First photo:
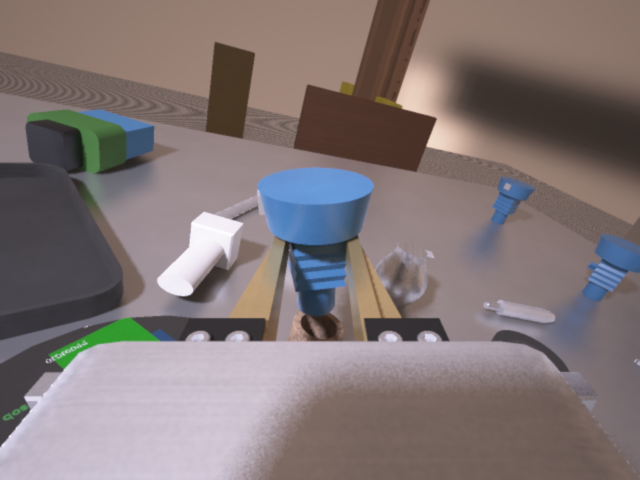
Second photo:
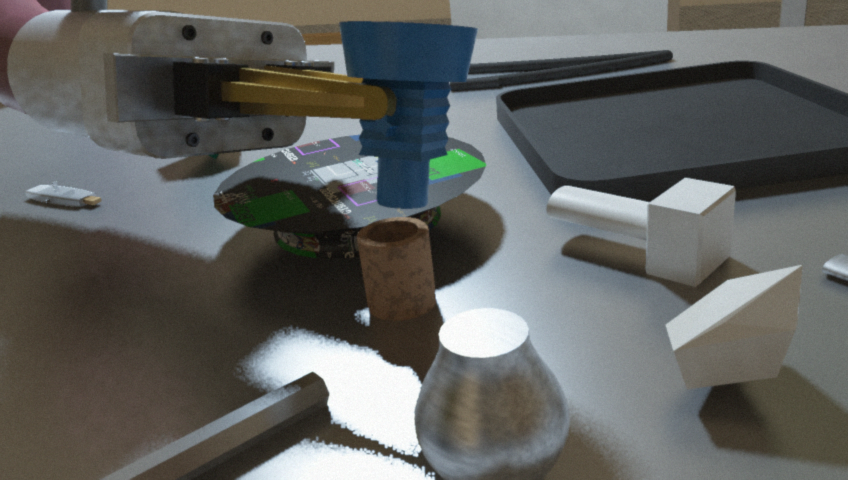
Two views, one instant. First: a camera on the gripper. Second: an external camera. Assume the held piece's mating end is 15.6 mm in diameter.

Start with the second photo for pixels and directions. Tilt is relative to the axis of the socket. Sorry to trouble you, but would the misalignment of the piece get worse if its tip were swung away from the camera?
No
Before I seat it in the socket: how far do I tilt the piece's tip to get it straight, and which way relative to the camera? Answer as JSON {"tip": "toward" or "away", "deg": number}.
{"tip": "away", "deg": 11}
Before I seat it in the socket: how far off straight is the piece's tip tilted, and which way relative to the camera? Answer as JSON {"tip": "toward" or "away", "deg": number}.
{"tip": "toward", "deg": 11}
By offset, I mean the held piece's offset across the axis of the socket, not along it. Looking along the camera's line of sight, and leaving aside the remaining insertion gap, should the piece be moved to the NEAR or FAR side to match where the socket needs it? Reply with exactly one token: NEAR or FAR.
NEAR
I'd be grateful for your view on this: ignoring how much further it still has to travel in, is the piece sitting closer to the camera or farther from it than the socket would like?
farther
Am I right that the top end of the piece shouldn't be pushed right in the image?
Yes
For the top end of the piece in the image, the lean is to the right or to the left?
right
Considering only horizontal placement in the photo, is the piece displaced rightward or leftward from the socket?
It's displaced rightward.
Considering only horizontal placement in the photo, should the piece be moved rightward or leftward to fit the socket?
It should be moved leftward.
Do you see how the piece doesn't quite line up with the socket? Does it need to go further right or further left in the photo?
It needs to go further left.
